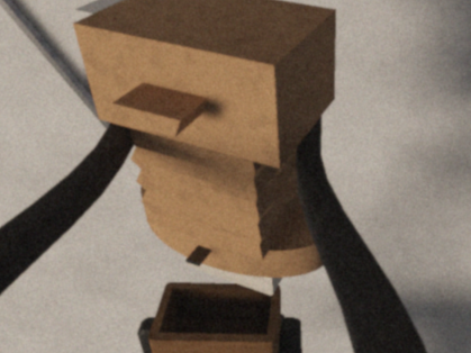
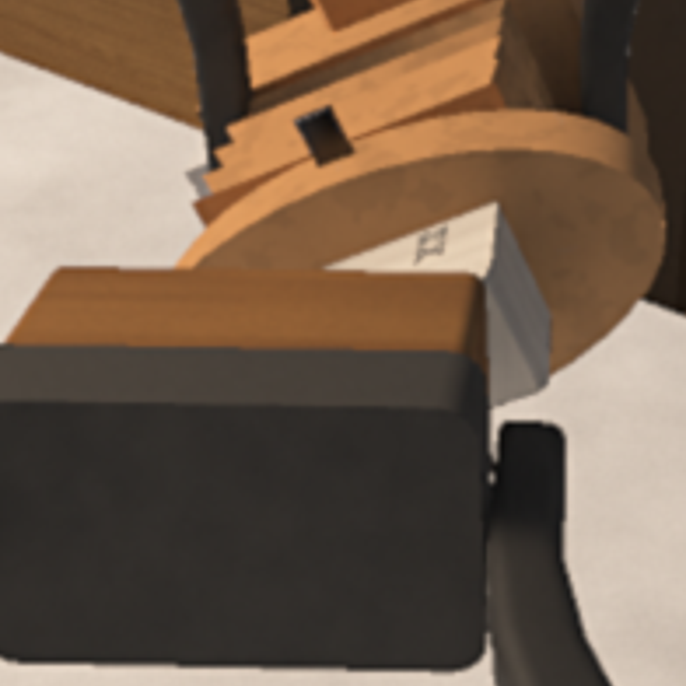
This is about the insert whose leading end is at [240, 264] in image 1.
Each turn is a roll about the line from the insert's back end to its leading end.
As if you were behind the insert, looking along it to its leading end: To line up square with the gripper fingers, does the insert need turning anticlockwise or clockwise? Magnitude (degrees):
22 degrees anticlockwise
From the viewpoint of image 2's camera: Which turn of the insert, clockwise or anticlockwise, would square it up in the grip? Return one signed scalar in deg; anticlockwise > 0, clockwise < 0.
-22
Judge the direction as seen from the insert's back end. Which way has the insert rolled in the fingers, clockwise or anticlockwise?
clockwise
